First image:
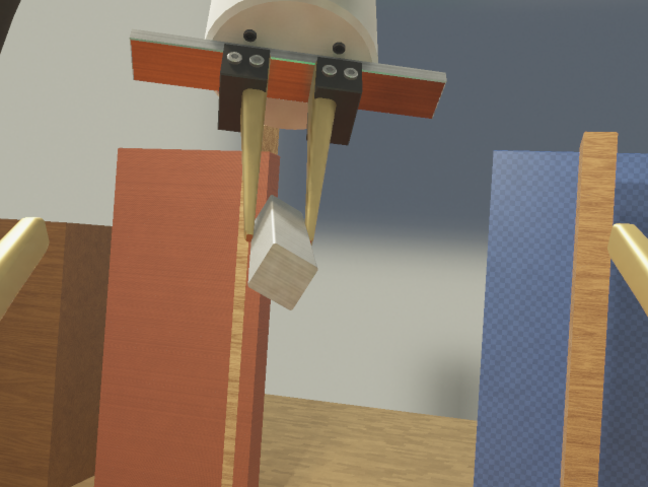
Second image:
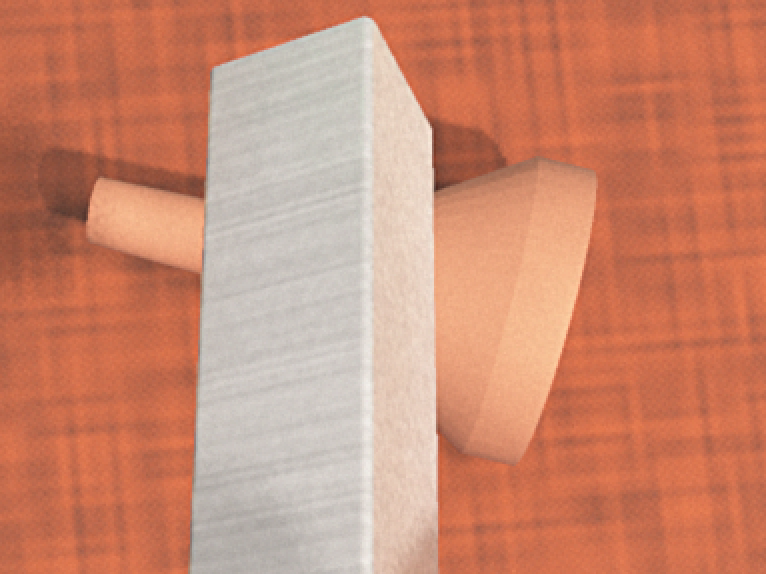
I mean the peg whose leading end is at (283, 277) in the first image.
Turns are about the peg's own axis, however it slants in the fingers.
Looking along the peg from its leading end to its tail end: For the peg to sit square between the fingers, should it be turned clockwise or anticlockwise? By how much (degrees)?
25° anticlockwise

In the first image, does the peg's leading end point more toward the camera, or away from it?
Toward

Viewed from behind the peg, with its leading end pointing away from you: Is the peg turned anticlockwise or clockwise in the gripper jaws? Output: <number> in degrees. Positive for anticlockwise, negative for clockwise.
25

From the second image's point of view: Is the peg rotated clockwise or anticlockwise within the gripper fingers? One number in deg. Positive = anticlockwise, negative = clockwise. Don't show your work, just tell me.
25
